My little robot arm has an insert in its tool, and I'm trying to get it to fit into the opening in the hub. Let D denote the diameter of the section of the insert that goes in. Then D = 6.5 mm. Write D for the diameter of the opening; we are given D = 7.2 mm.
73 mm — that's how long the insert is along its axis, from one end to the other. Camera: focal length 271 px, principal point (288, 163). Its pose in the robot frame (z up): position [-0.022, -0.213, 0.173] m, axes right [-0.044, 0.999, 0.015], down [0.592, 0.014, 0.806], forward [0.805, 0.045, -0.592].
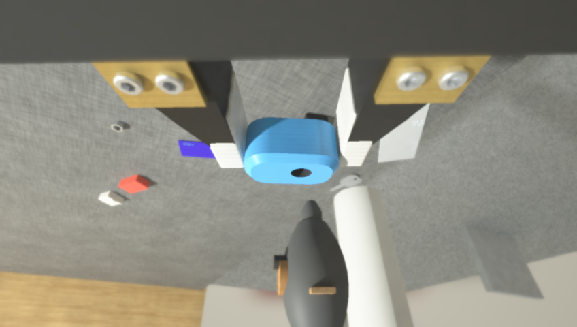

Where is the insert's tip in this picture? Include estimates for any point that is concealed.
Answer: (310, 201)

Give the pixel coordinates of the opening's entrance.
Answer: (301, 173)

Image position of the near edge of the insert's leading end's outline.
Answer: (310, 200)

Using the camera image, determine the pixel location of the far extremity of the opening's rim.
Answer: (301, 177)

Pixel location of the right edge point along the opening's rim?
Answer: (311, 172)

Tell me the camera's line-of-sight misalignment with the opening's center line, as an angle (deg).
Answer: 64

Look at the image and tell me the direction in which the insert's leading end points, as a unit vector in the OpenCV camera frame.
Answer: [-0.01, -0.88, 0.47]

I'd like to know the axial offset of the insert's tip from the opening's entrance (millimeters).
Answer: 11

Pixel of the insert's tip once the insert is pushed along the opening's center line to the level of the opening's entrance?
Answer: (309, 171)

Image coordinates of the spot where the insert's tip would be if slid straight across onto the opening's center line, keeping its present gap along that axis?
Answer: (302, 203)

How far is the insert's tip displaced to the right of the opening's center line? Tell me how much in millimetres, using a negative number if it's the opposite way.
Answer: 3

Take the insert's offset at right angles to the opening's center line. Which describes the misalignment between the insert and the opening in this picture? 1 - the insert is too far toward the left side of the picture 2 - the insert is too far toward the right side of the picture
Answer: 2

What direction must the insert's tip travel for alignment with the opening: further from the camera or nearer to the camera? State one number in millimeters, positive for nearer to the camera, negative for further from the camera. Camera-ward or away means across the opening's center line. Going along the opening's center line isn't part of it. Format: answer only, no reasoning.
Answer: -1

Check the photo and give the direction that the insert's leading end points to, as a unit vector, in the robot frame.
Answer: [-0.15, 0.00, -0.99]

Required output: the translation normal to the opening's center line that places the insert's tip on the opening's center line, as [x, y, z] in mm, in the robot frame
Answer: [1.4, -2.6, -0.2]

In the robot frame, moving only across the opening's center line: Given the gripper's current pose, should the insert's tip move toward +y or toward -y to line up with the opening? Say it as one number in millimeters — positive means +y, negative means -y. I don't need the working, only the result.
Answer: -3

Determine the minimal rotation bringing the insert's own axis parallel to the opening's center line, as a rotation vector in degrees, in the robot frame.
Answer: [0, 0, 0]

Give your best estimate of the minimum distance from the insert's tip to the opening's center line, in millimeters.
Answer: 3
